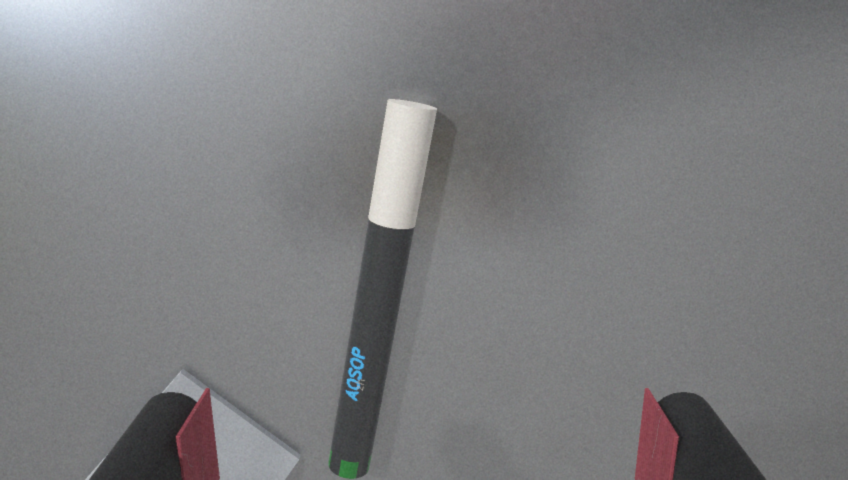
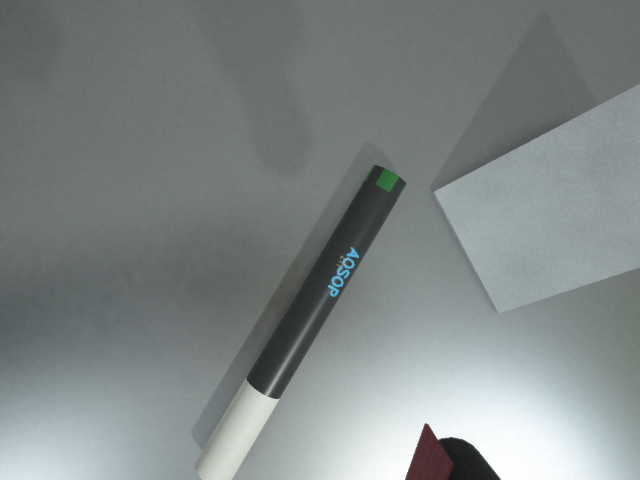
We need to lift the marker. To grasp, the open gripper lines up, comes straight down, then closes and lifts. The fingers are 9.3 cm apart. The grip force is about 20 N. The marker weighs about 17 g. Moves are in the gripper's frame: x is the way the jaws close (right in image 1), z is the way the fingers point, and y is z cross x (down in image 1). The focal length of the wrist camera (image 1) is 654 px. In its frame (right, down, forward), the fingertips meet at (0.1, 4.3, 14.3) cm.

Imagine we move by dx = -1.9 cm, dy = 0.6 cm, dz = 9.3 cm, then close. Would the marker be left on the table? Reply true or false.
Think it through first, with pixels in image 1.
Open fingertips: (245, 296) and (505, 296)
Their height above the table: 0.6 cm
Way in: clear.
The fingers overlap it by 1.0 cm from their tips.
Width at the pads: 1.9 cm
Once gripped, the pads press on it head-on.
Weight: about 17 g
Center of mass: (377, 300), 0.1 cm horizontally from the middle of where it's gripped
The pads can hold that.
Answer: false

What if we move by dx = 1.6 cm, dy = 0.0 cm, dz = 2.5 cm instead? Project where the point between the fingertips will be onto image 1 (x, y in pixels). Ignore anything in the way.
(488, 376)

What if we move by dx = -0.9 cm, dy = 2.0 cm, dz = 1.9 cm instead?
(390, 458)

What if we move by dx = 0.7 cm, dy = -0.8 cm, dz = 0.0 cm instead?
(457, 403)

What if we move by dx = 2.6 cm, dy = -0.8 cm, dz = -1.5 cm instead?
(564, 443)

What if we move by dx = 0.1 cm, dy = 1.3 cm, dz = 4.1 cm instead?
(431, 388)

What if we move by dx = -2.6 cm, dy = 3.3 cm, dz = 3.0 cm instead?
(333, 474)
